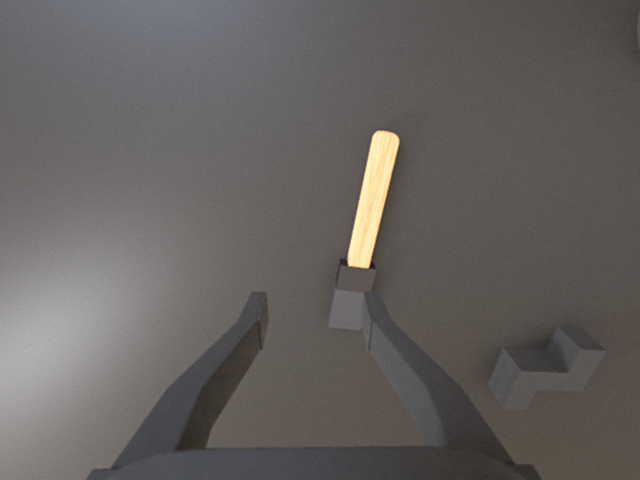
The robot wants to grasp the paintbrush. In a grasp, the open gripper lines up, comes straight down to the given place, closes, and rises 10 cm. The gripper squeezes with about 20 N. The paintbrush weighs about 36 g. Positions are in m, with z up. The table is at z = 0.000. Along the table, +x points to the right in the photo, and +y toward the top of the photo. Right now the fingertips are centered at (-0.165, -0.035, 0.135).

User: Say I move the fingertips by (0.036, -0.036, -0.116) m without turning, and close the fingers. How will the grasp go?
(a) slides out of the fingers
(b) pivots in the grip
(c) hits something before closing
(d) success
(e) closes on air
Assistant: e

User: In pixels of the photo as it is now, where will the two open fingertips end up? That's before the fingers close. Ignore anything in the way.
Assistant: (331, 256) and (383, 256)
